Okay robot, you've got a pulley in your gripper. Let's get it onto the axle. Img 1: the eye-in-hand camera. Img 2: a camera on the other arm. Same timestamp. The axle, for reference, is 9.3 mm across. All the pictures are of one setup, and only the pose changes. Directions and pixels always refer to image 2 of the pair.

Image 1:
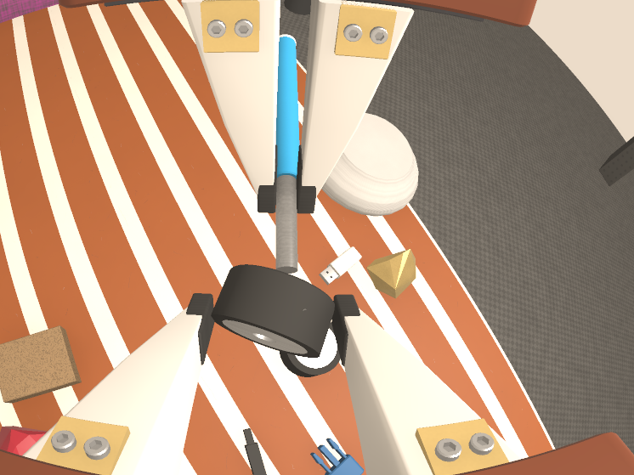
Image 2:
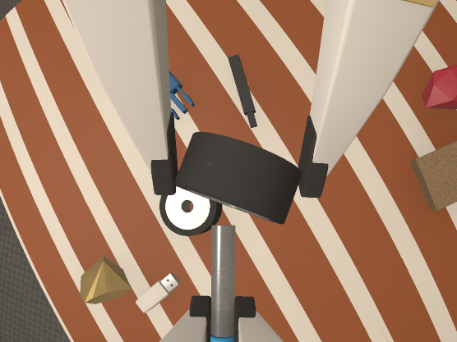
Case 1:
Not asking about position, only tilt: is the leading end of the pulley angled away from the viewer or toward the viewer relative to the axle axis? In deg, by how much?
toward, 0.1°

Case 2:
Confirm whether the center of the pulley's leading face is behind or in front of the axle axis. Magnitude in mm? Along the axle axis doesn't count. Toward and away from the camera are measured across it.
behind, 2 mm

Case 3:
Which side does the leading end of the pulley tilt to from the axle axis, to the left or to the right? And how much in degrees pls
left, 19.3°
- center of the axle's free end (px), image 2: [223, 225]

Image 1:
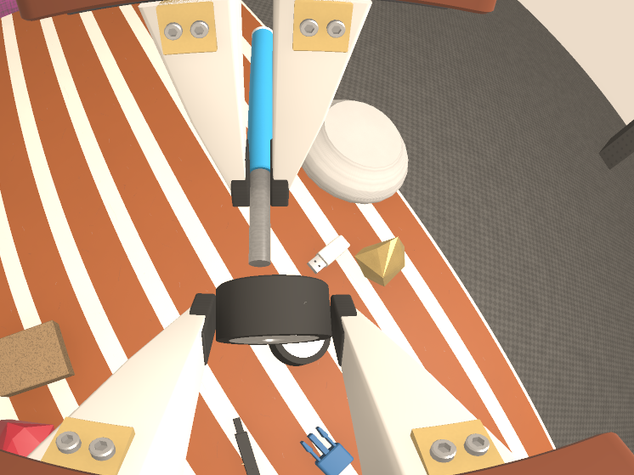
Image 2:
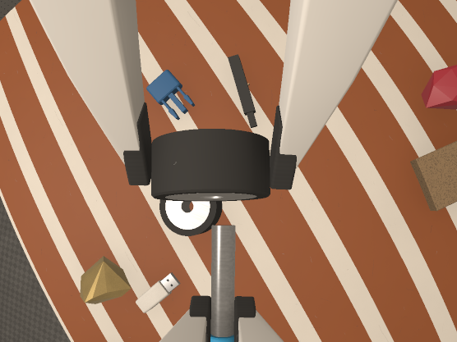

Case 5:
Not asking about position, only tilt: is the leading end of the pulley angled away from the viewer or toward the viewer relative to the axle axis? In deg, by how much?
toward, 2.1°

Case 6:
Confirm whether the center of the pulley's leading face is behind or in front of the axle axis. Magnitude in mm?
0 mm

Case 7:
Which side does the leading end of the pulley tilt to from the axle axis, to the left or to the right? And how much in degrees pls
right, 1.4°
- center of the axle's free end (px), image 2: [223, 225]

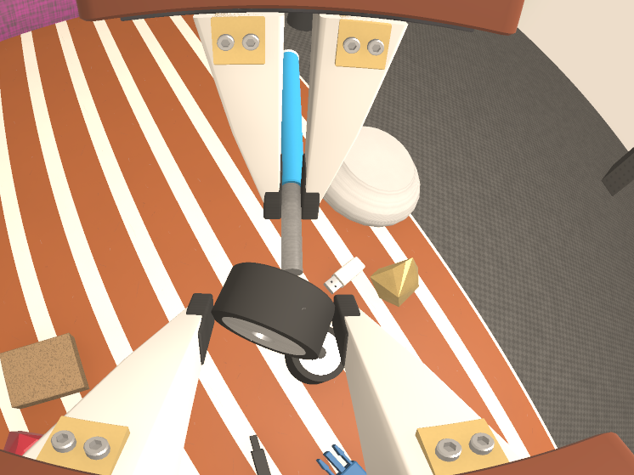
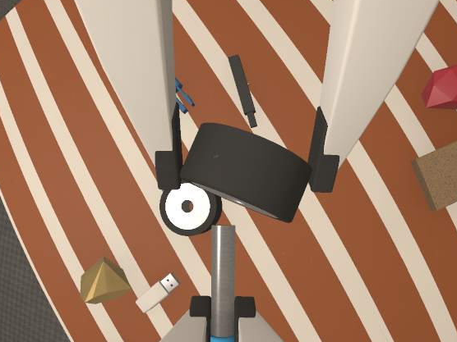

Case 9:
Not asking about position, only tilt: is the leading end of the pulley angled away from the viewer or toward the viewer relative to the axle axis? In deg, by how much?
toward, 0.3°

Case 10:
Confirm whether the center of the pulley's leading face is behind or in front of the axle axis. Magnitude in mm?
in front, 4 mm

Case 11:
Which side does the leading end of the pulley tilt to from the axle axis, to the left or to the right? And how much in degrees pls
left, 21.8°
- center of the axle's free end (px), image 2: [223, 225]

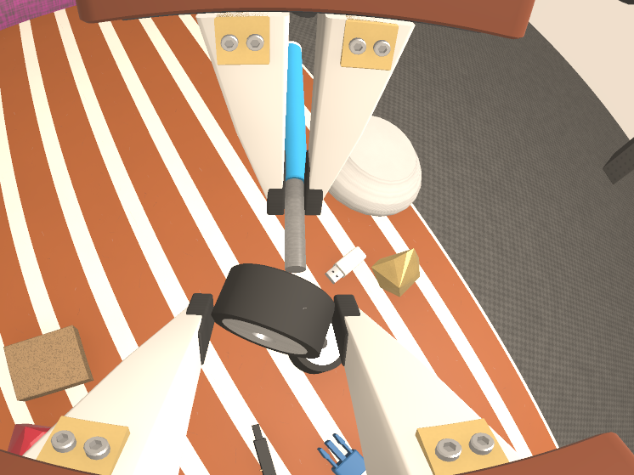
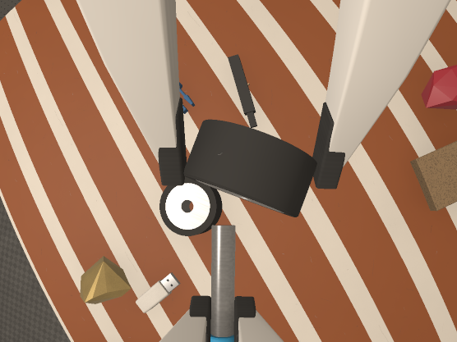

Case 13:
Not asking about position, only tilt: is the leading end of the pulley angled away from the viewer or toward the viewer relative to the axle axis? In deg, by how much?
away, 1.7°

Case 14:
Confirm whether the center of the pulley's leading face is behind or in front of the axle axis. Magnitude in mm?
in front, 5 mm

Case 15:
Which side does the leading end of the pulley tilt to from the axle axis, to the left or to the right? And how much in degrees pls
left, 19.7°
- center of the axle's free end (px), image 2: [223, 225]

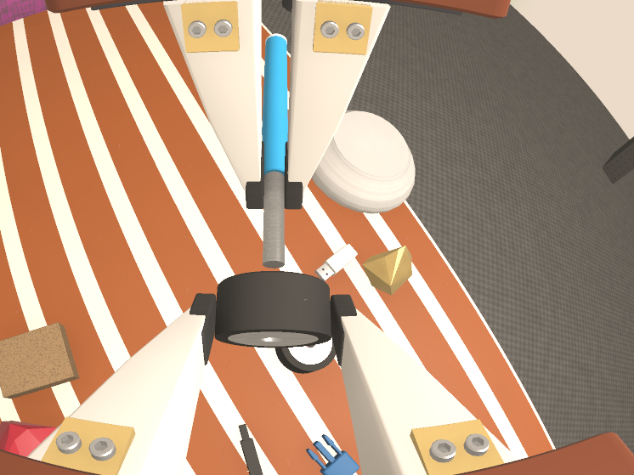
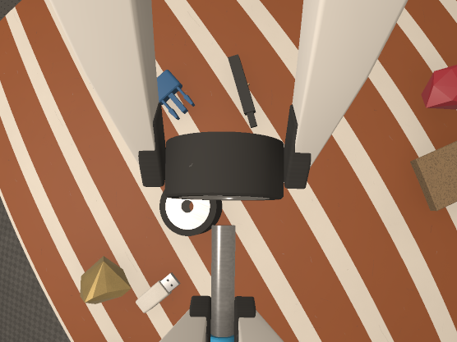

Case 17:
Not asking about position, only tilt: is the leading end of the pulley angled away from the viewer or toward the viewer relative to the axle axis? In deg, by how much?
0.0°

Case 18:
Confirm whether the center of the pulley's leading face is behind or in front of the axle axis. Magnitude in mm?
0 mm

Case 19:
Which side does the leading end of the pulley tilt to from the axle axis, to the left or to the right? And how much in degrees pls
0.0°
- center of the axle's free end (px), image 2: [223, 225]
